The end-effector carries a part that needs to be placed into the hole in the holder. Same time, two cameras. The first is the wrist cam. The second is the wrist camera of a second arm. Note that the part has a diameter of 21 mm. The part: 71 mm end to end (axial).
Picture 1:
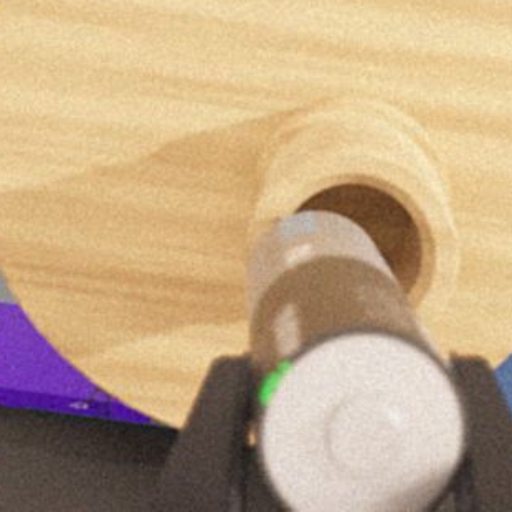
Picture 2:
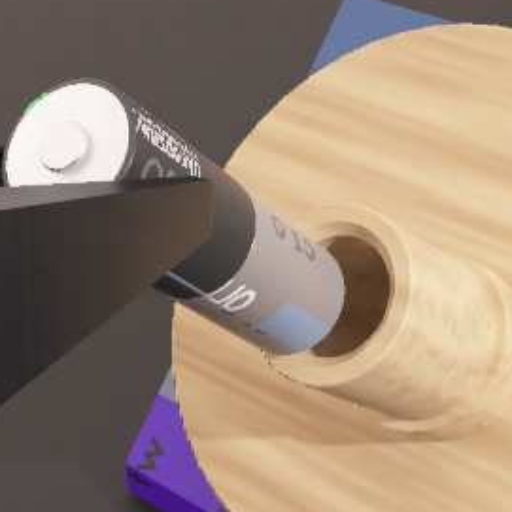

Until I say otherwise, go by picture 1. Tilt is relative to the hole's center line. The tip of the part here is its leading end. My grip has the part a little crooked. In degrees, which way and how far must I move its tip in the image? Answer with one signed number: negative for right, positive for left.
-5°
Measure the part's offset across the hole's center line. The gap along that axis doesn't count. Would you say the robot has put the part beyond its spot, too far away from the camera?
Yes
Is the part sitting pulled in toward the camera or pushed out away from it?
Pushed out away from the camera, 3 mm.
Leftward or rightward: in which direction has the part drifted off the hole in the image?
Leftward
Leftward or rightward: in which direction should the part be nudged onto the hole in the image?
Rightward
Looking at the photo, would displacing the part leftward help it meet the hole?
No
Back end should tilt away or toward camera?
away
